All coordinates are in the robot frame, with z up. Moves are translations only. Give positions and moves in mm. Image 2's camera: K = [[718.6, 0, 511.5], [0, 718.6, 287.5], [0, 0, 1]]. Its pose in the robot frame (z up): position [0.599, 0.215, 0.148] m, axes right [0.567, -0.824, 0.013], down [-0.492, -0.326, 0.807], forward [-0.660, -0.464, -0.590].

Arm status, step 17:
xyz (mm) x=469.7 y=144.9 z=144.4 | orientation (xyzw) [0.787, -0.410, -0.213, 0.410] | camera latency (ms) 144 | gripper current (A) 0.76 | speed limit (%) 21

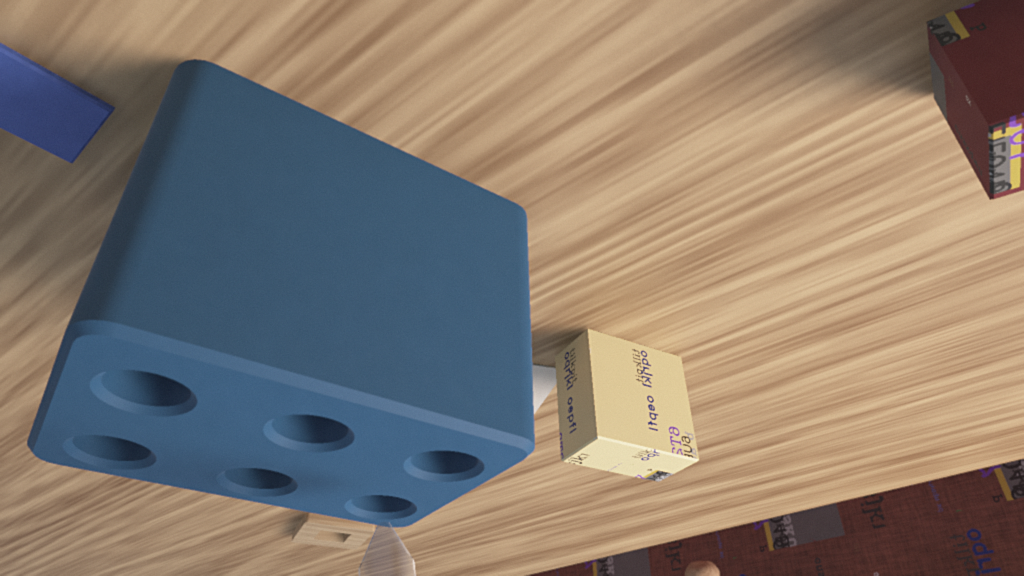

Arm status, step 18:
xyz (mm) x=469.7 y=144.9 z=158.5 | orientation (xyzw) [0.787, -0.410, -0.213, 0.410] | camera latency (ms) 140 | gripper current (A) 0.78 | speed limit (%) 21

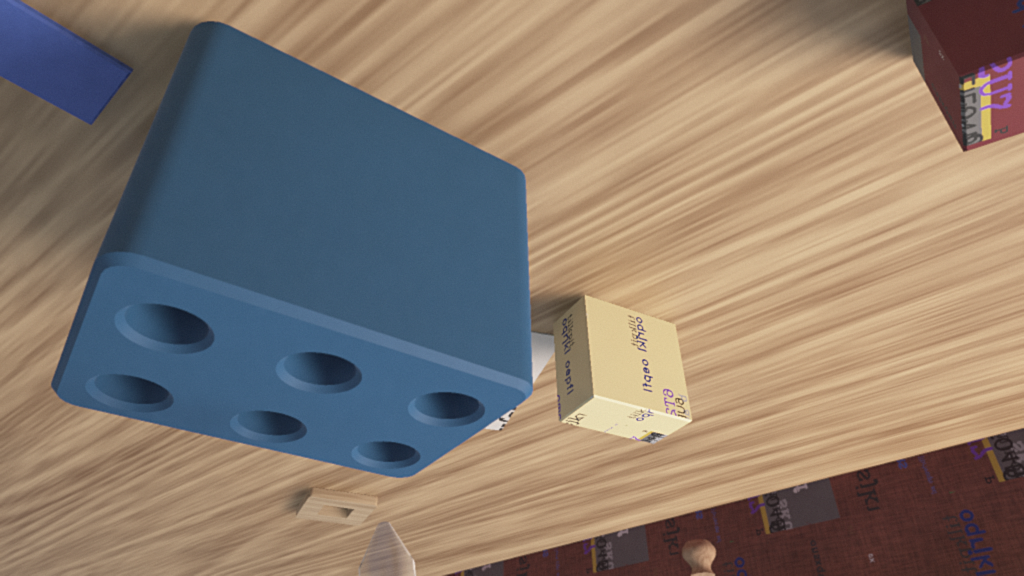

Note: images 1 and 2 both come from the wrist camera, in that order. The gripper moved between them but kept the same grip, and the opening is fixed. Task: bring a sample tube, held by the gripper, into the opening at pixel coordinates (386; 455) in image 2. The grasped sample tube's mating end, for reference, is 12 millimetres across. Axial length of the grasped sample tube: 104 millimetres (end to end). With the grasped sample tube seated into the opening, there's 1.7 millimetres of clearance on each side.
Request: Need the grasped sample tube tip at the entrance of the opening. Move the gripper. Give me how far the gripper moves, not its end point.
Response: x=-15.7 y=-6.0 z=-24.0
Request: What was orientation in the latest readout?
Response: [0.787, -0.410, -0.213, 0.410]
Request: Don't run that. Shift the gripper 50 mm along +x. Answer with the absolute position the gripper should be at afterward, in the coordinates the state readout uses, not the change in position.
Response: x=519.7 y=144.9 z=158.5
